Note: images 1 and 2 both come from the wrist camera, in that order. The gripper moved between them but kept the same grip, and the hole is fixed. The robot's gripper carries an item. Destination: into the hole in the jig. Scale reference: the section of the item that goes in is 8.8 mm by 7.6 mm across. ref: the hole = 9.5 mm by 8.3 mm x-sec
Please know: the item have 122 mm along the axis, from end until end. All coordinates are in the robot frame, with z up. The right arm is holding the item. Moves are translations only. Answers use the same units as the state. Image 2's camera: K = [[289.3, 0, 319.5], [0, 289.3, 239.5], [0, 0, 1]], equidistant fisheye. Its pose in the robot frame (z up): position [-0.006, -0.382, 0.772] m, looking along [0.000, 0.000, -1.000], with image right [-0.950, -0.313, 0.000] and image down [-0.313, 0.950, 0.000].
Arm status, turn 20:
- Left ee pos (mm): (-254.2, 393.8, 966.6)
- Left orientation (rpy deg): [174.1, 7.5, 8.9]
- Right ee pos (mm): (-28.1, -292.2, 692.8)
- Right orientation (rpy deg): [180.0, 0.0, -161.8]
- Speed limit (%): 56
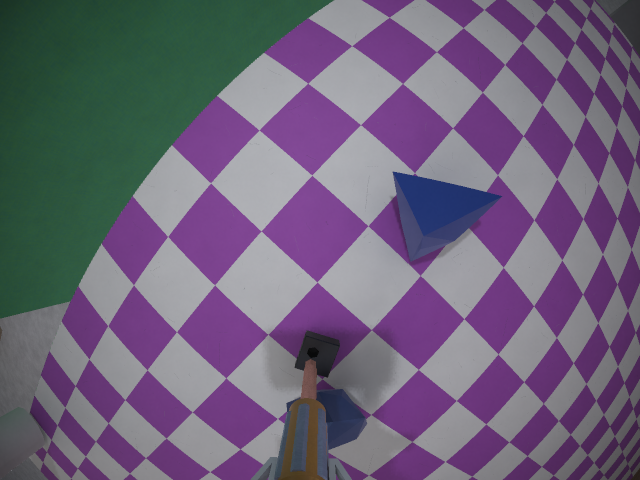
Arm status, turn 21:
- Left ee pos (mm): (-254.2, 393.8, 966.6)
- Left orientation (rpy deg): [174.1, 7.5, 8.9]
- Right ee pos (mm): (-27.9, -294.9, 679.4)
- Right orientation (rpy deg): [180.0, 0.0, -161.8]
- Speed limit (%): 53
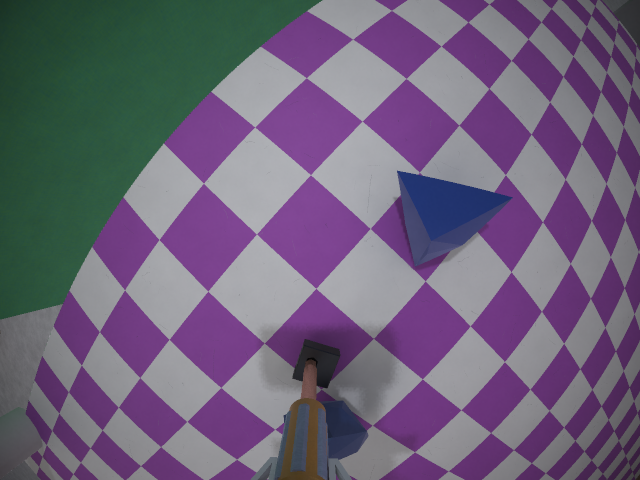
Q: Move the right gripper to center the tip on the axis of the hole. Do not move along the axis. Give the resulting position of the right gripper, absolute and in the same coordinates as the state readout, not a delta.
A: (-28.0, -296.1, 679.4)
